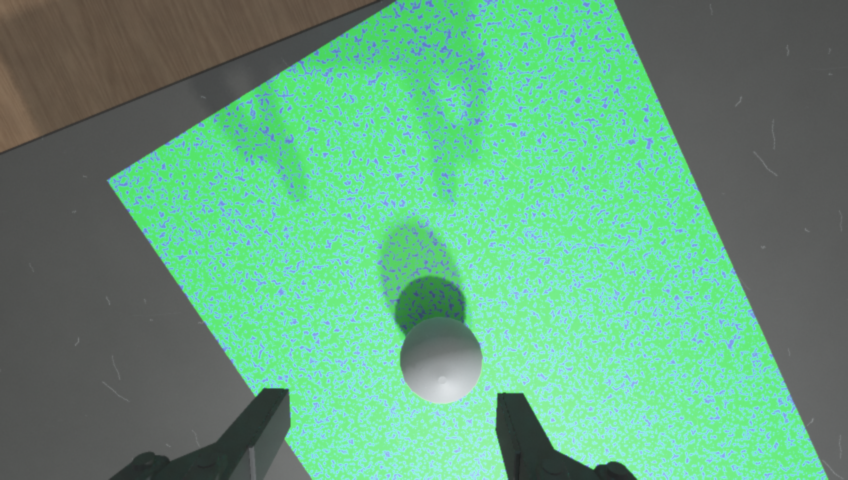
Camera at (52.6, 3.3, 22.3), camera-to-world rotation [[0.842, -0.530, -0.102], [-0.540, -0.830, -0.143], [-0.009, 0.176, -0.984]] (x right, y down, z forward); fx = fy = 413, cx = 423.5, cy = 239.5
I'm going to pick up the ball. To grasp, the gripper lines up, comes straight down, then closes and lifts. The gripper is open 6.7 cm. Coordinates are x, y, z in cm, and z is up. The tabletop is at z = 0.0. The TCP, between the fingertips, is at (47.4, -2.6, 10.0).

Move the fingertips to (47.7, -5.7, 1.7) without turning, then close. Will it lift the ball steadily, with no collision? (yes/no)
yes

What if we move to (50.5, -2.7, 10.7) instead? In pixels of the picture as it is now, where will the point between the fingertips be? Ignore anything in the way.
(477, 375)

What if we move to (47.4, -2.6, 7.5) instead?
(398, 371)
